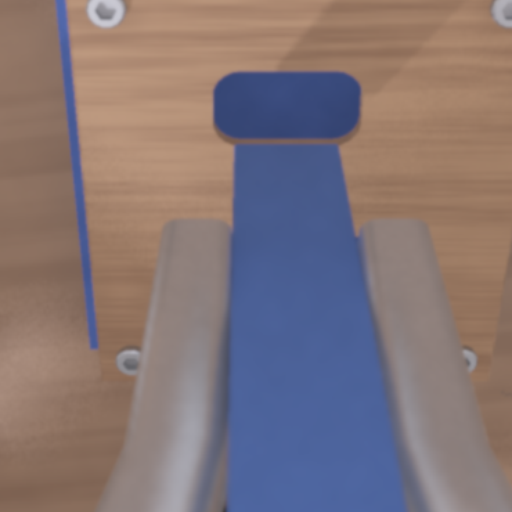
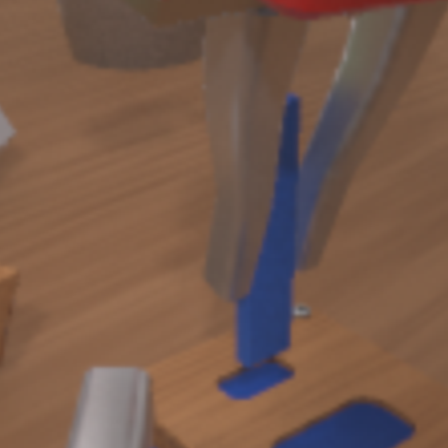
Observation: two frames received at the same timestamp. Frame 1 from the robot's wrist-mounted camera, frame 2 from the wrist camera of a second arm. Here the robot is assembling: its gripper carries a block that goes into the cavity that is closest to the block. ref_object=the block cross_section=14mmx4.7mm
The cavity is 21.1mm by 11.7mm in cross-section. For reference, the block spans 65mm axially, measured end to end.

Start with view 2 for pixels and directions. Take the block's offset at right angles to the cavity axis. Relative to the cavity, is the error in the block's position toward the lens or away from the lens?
Toward the lens

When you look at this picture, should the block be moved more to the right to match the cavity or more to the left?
left

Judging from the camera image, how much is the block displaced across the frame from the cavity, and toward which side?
1.7 mm toward the right

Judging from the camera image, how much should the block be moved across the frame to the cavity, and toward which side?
1.7 mm toward the left
